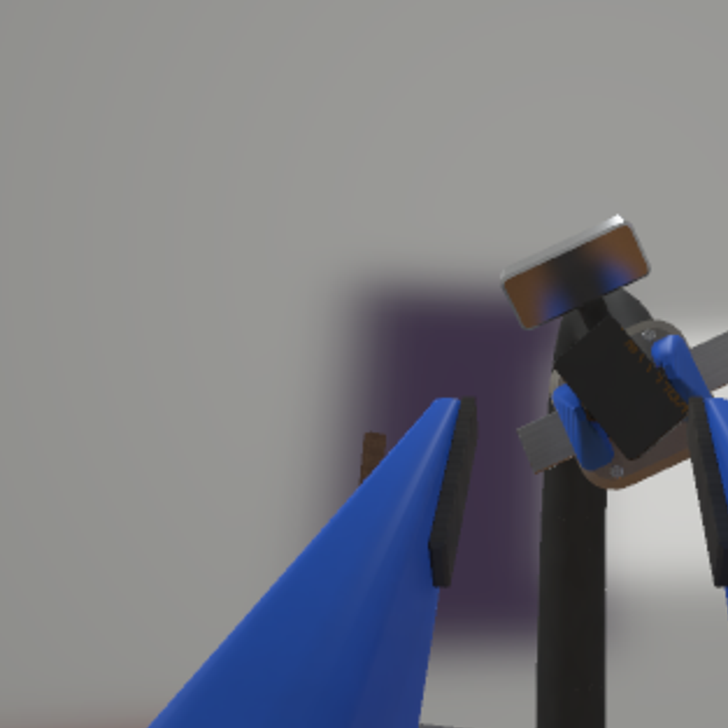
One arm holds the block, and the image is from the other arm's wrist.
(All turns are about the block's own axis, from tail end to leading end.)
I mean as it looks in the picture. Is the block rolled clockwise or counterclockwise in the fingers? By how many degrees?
Counterclockwise, 15°

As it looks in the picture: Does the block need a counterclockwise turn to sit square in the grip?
No

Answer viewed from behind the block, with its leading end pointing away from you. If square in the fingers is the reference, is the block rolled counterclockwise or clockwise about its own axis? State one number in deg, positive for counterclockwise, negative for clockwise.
-15

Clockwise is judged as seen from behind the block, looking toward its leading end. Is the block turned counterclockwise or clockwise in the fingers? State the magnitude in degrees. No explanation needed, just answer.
Clockwise, 15°

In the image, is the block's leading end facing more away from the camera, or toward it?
Toward
